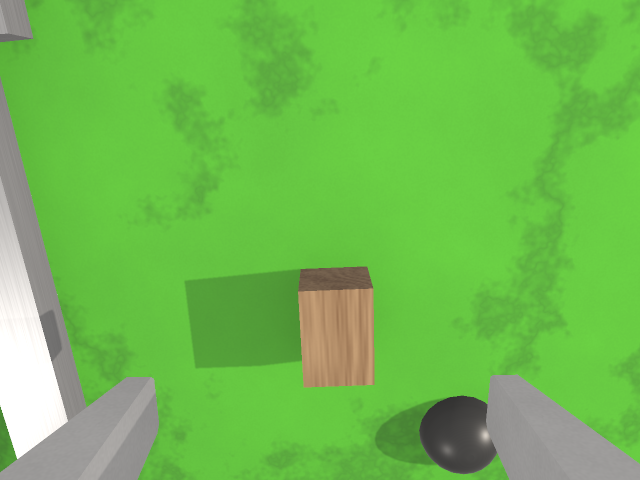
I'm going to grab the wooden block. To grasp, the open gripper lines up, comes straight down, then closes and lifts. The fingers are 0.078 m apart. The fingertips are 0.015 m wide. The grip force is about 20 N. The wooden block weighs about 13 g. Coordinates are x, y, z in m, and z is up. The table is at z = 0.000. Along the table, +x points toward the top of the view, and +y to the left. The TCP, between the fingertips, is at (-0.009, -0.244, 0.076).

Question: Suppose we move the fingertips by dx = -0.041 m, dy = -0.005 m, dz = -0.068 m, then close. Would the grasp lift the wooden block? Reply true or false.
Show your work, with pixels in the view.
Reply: Open fingertips: (234, 391) and (434, 389)
Their height above the table: 0.007 m
Way in: clear.
Between the pads: nothing. They close 0.004 m to the side of it.
Answer: false

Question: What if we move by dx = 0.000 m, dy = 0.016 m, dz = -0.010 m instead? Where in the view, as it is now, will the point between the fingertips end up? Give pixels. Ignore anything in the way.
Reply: (260, 376)

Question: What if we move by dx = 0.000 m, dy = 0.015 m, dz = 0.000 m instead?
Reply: (258, 400)

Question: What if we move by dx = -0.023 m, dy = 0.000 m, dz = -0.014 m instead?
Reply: (321, 443)
